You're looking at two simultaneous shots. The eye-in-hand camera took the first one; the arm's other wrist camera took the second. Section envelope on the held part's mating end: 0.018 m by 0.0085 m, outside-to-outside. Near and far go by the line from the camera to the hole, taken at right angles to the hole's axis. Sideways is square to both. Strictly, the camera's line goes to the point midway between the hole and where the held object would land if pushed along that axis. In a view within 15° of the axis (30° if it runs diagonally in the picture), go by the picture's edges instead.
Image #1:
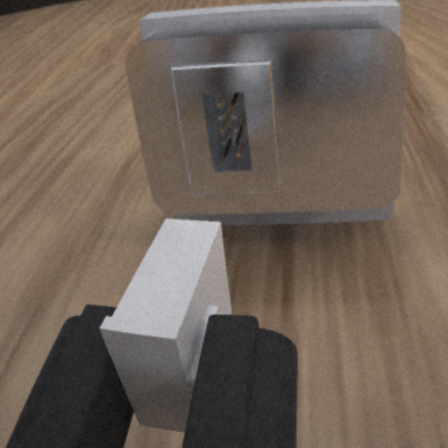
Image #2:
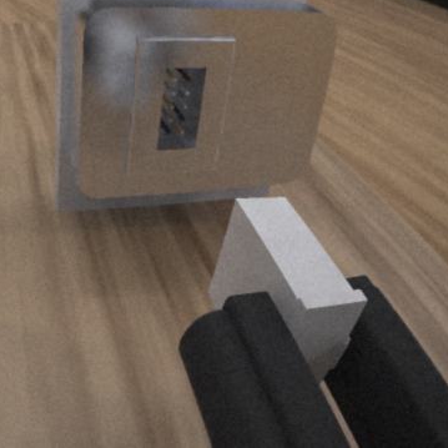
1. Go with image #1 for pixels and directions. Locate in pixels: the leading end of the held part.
[200, 266]
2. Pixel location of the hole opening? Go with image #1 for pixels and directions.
[227, 133]
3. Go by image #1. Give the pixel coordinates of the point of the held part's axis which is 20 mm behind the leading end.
[164, 362]
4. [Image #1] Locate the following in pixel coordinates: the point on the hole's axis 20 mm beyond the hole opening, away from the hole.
[210, 181]
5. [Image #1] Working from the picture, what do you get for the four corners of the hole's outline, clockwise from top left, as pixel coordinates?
[201, 94], [243, 91], [252, 170], [213, 171]
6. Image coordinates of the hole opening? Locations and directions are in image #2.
[181, 110]
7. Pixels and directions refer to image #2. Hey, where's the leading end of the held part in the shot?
[245, 245]
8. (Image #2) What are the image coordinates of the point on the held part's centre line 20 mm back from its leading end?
[295, 337]
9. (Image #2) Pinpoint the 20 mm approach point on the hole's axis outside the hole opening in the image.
[219, 159]
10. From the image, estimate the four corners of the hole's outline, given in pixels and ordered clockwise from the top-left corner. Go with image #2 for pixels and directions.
[165, 68], [206, 67], [194, 148], [156, 150]
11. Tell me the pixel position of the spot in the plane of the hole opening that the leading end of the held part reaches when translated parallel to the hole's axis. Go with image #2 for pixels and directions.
[177, 140]
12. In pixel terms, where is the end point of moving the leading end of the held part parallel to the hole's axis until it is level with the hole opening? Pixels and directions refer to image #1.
[231, 162]
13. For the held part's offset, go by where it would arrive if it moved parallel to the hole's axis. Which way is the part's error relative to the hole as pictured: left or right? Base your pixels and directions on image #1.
Right
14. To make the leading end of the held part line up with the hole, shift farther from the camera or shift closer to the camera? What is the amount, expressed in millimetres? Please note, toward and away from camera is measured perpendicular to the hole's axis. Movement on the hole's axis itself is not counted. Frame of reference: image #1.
Closer, 6.4 mm
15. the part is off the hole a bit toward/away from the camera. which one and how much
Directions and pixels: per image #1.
away, 6.4 mm
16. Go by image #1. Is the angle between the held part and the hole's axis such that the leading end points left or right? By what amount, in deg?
Right, 4°
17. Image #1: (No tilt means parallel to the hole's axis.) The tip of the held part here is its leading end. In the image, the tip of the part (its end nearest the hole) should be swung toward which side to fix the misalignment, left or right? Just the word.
left
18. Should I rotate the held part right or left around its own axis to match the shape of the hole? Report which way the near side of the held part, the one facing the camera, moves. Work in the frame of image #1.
Left
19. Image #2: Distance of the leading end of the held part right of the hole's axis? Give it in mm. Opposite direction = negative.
-4.4
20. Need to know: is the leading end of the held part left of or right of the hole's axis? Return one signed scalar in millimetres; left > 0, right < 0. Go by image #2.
+4.4
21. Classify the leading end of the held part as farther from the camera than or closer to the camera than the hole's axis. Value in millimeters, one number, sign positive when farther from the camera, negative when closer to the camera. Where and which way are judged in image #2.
+5.4
